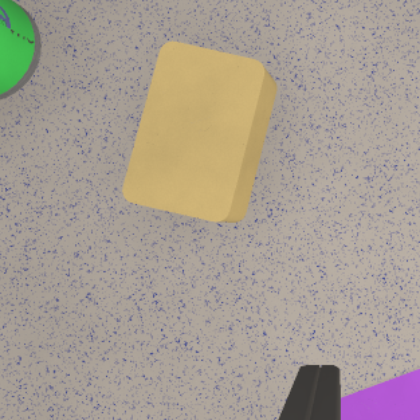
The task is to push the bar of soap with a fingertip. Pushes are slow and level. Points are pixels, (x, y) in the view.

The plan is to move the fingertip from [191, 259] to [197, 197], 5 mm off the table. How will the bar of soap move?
It slides along with almost no turn.
